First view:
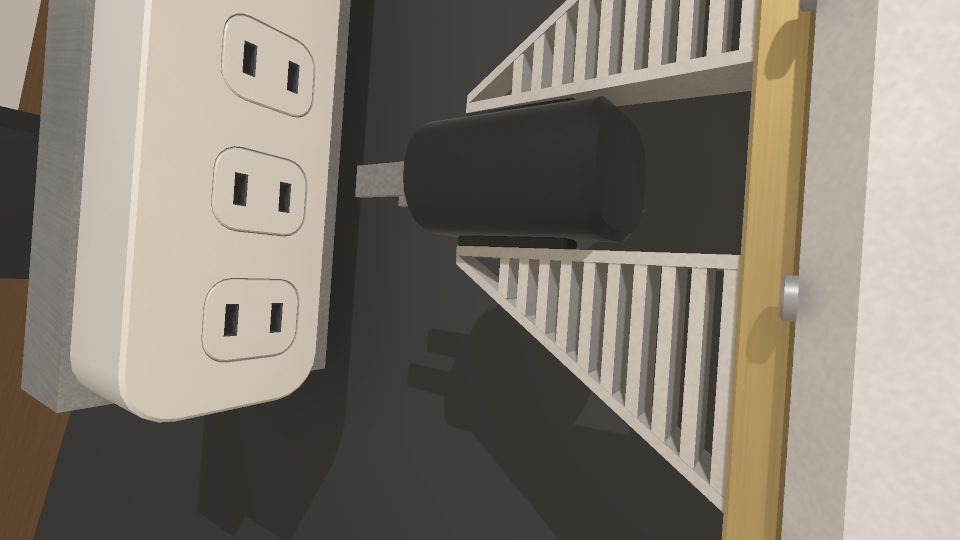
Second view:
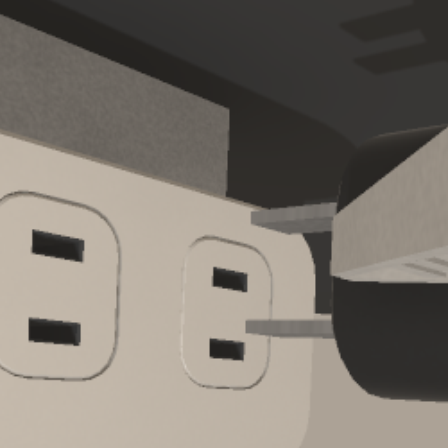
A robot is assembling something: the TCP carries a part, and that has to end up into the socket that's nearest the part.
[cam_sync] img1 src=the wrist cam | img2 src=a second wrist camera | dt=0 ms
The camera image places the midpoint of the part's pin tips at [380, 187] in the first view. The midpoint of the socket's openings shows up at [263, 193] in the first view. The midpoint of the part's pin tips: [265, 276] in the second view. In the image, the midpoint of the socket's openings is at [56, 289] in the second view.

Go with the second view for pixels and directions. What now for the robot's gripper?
It's lined up and straight, so push it straight in.

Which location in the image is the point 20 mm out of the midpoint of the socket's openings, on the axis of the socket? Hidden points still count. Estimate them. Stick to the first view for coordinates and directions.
[311, 191]

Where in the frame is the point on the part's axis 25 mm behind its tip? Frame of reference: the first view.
[475, 182]

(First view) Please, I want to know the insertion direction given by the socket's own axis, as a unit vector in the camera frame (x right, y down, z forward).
[-0.83, -0.06, 0.56]

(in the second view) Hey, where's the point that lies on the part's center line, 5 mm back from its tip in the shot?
[296, 275]

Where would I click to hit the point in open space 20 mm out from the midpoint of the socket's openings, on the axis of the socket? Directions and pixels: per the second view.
[142, 284]

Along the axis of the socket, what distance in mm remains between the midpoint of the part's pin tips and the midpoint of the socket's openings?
43.3 mm

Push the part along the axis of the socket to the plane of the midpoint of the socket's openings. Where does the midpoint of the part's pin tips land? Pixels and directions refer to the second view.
[56, 287]

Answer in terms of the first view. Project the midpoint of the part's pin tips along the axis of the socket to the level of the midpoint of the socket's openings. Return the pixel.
[264, 193]
